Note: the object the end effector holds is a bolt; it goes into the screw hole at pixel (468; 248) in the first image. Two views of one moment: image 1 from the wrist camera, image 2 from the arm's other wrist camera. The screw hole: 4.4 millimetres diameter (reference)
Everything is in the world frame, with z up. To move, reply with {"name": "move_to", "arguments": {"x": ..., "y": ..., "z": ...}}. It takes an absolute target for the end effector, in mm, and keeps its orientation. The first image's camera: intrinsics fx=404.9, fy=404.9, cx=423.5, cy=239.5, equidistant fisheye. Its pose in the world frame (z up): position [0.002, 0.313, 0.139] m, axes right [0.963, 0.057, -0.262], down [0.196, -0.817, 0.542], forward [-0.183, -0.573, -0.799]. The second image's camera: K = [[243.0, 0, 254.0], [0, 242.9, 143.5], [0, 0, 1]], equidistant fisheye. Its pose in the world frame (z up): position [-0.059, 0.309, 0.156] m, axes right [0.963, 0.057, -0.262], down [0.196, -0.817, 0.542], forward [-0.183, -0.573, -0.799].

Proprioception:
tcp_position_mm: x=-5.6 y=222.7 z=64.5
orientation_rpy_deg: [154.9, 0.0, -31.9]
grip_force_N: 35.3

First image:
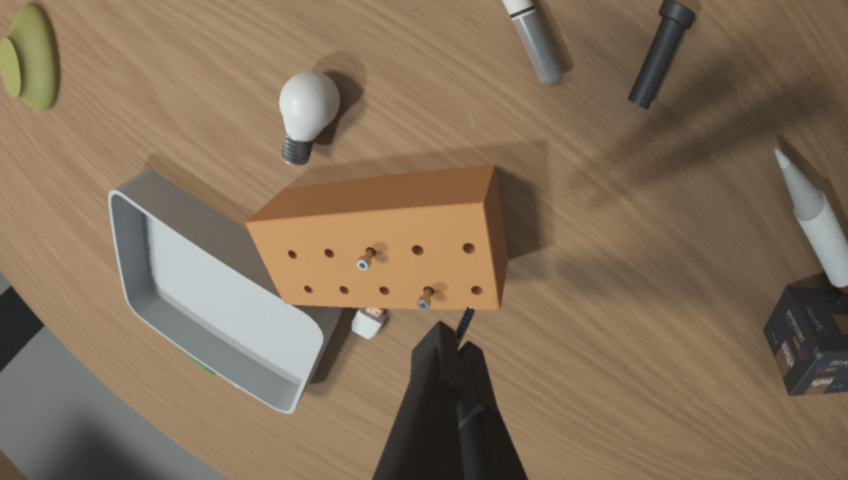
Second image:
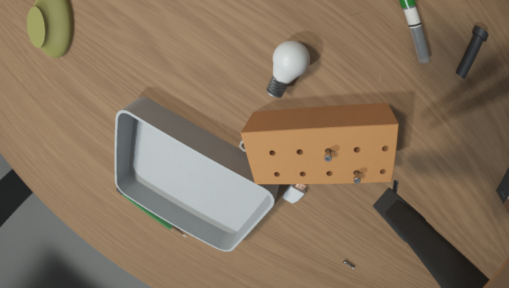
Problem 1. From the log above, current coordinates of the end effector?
x=-5.6 y=222.7 z=64.5
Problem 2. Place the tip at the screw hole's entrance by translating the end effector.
{"name": "move_to", "arguments": {"x": -10.9, "y": 228.7, "z": 42.9}}
